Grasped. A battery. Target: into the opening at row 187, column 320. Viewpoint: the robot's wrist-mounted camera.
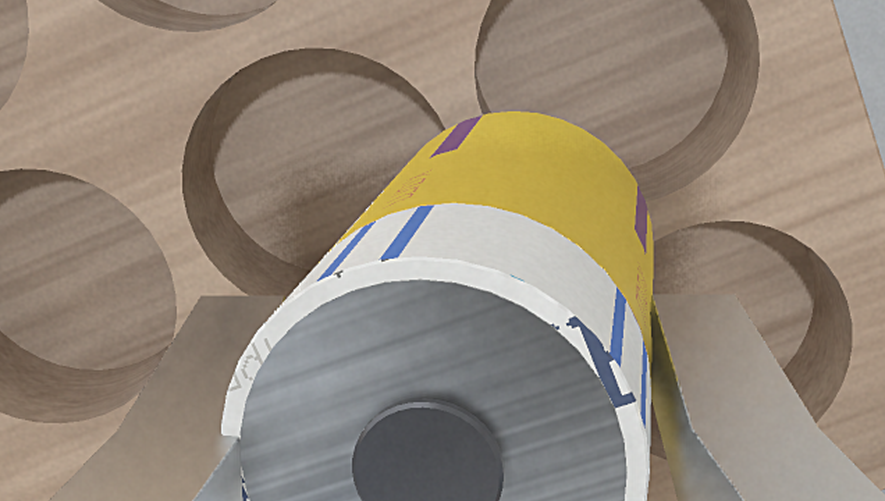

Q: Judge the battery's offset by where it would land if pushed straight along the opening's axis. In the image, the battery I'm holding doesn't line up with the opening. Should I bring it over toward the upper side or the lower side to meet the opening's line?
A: upper

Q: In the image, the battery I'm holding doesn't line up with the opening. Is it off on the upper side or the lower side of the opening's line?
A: lower

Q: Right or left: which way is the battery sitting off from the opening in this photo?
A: right

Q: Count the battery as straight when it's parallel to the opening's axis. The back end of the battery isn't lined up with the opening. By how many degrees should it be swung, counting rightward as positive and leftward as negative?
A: +8°

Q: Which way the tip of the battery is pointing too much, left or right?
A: It points too much to the right.
